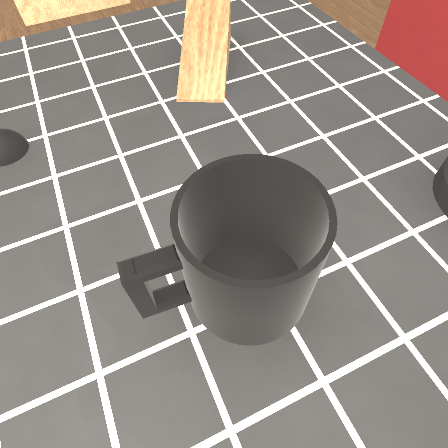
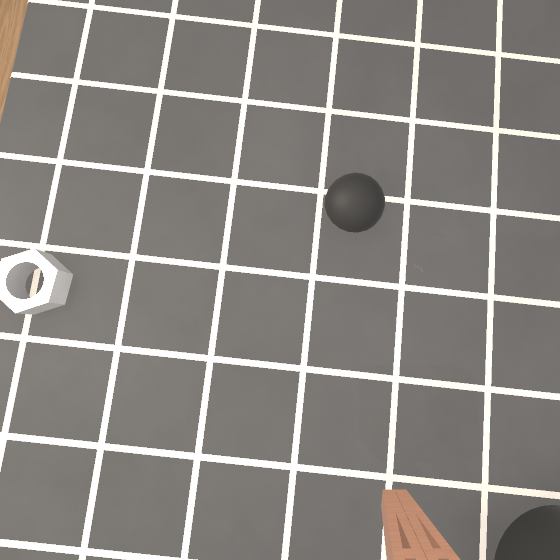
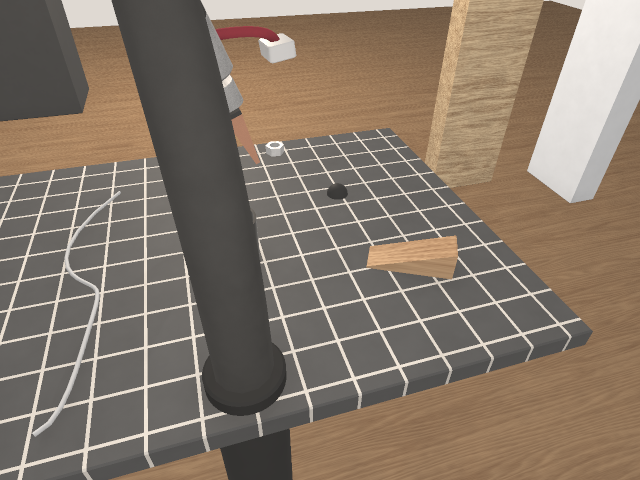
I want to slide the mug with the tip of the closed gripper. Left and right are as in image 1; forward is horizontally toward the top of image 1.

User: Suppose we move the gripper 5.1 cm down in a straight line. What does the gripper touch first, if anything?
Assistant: Nothing
